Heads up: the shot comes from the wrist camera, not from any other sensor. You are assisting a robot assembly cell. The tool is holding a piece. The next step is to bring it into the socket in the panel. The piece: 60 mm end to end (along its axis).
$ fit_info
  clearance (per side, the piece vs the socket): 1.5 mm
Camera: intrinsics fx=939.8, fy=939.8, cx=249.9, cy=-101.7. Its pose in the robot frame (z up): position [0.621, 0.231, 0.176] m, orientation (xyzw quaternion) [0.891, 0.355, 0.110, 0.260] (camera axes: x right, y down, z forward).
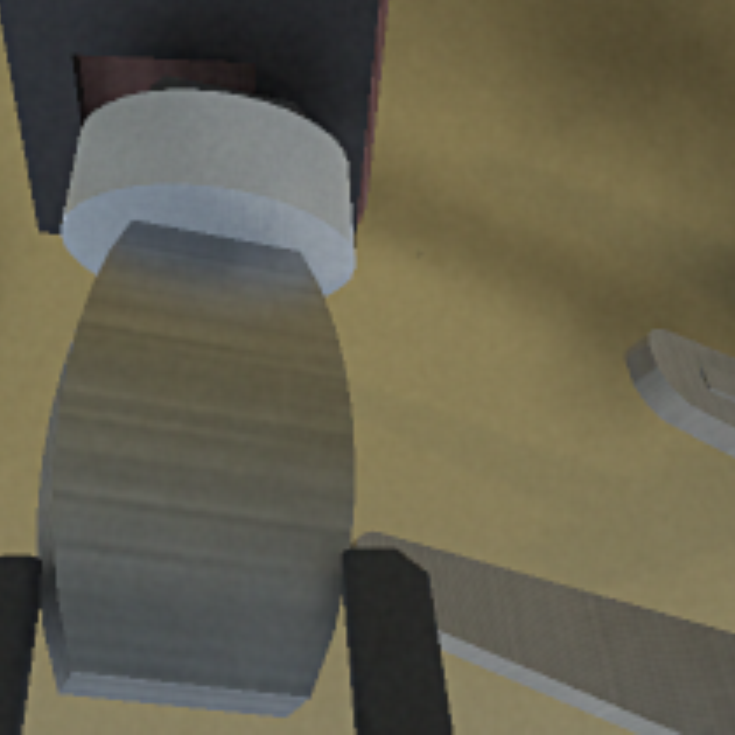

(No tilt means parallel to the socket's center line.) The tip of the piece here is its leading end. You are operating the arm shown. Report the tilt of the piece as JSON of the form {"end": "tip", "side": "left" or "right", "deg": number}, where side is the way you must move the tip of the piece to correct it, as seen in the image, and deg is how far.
{"end": "tip", "side": "right", "deg": 3}

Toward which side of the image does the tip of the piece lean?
Left

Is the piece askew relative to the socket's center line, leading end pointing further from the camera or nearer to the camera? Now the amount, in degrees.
4° nearer

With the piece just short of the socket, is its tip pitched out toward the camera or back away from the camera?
Out toward the camera

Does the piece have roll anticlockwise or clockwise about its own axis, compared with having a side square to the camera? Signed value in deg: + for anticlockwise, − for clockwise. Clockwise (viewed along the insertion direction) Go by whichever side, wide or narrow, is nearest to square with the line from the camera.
-13

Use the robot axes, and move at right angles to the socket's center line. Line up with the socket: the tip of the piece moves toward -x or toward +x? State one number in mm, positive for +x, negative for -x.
-5.2

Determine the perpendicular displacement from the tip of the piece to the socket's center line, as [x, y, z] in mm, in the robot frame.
[-5.2, -4.9, -0.5]

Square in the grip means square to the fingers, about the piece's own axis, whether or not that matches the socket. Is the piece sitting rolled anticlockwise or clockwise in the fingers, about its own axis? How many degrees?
16° clockwise

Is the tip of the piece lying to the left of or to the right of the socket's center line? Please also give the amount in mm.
7.0 mm right

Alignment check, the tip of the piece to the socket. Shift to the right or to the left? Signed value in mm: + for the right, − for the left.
-7.0

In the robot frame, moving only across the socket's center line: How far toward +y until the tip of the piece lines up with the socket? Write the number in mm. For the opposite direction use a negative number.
-4.9

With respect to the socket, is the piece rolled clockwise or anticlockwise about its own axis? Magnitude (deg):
16° clockwise

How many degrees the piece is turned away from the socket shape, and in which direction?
16° clockwise

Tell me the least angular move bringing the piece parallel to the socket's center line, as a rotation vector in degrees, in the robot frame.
[-1, -5, 0]

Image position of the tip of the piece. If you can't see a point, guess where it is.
(217, 118)

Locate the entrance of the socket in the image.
(166, 108)

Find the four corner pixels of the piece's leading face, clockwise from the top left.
(164, 74), (294, 102), (267, 159), (143, 134)

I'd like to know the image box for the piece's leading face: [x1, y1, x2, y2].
[143, 74, 294, 159]

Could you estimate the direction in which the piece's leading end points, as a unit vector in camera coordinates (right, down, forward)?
[0.02, -0.61, 0.80]

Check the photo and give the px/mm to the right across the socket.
7.4

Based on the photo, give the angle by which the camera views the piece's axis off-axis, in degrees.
51

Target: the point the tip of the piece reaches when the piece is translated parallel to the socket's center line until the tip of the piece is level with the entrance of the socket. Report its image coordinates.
(218, 111)

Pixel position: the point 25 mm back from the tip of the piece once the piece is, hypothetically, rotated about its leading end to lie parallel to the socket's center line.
(196, 284)
